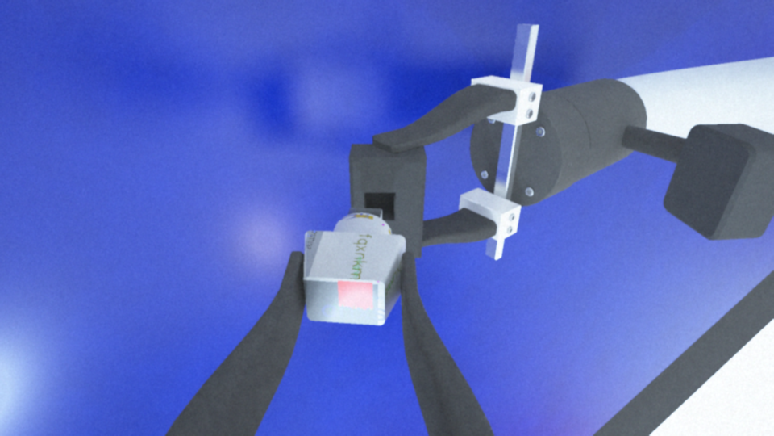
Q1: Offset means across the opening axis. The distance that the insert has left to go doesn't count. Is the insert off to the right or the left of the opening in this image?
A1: The left
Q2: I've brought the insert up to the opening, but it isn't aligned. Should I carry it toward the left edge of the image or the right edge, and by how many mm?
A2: The right edge, 4.6 mm
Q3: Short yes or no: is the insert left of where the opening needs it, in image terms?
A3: Yes
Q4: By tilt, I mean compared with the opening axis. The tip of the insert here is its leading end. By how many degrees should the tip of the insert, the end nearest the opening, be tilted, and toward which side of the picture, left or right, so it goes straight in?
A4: 5.1° to the left
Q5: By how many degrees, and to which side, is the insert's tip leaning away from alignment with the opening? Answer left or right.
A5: 5.1 degrees, right
